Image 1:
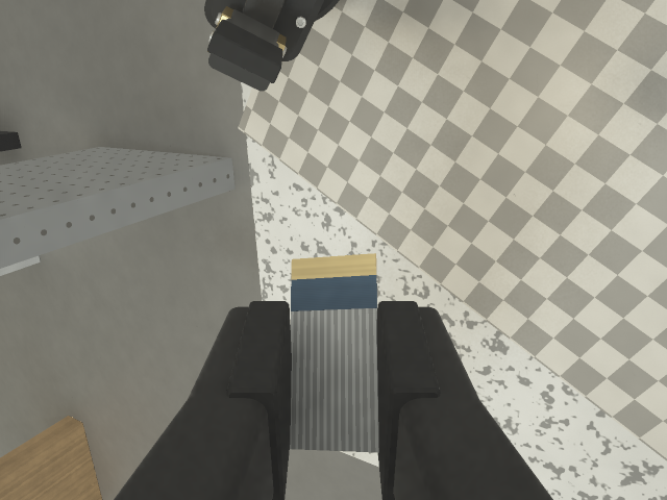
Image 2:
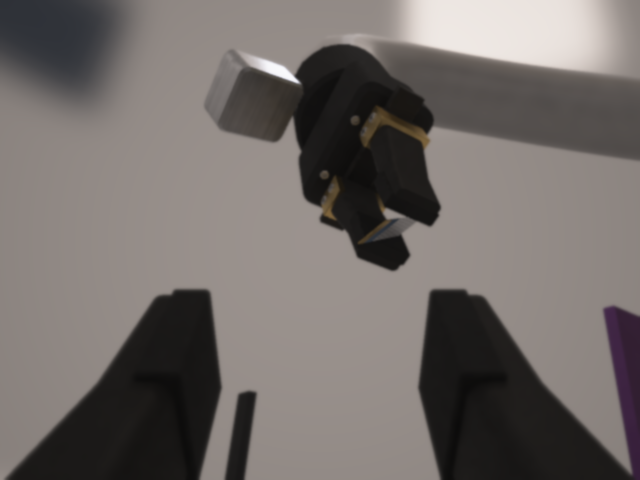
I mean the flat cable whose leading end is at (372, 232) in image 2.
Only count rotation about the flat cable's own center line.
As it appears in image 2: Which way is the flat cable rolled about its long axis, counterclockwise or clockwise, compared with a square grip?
clockwise
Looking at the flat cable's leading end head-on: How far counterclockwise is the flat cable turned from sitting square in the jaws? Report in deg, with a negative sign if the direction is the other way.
-17
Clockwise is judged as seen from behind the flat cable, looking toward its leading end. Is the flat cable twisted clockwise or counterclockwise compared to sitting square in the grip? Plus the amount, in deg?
counterclockwise, 17°
